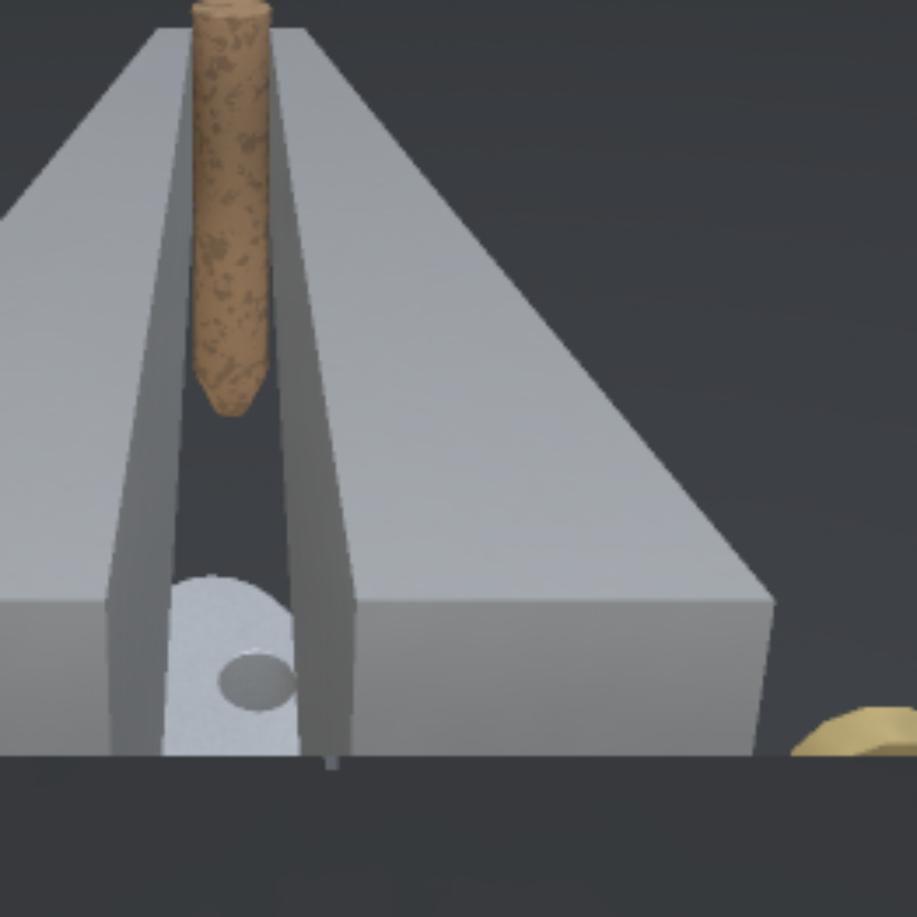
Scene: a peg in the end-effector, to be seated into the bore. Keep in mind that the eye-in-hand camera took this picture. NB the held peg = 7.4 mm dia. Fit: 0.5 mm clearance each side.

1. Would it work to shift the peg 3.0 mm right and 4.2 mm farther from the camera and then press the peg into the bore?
No. That move goes the wrong way. Tilt the peg's tail end 3° closer to the camera, pivoting on its tip. Move the peg 3.0 mm right and 4.2 mm closer to the camera. Then push it straight in.
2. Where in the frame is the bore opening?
(257, 679)
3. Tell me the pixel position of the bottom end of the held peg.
(231, 406)
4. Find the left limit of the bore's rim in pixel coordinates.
(219, 679)
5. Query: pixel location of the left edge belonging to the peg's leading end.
(213, 406)
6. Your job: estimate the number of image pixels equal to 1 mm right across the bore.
9.2
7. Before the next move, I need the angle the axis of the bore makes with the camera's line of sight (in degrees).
46°
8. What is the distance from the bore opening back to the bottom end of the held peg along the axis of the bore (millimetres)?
32.0 mm
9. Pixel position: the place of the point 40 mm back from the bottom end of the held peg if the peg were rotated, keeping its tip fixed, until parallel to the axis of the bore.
(231, 40)
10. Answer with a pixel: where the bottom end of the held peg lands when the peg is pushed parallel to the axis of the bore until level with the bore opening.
(230, 650)
